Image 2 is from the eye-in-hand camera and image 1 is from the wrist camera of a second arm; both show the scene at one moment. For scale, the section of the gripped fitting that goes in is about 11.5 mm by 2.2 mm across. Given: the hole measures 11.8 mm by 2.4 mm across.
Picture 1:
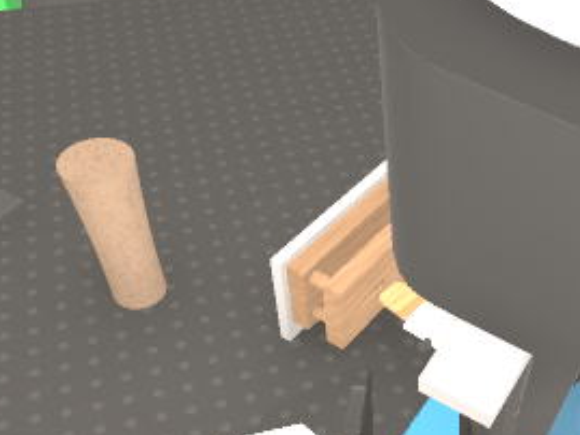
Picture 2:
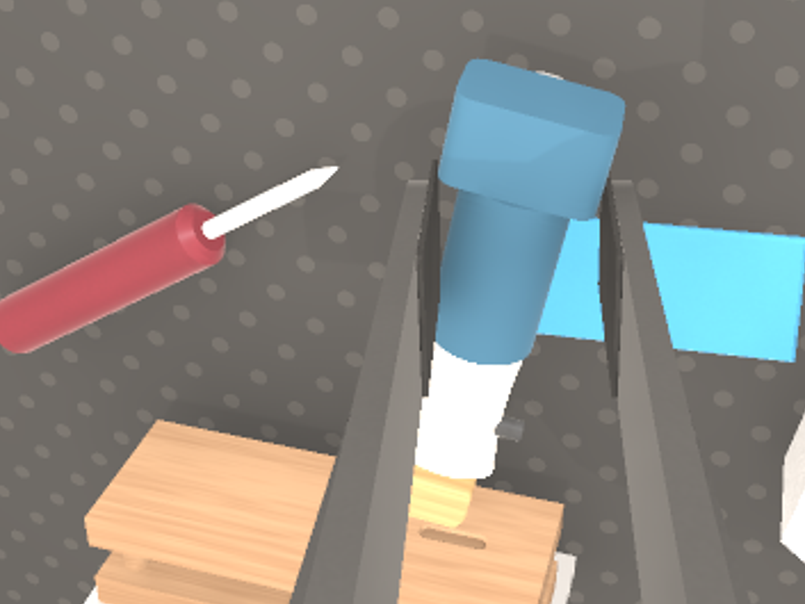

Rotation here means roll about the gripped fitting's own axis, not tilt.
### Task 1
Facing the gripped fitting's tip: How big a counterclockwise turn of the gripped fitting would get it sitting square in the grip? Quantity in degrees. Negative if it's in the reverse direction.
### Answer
-8.5
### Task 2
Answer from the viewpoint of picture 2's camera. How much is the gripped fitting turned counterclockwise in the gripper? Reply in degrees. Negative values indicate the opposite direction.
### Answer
-8.5
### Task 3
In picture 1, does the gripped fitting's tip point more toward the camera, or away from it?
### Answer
Away
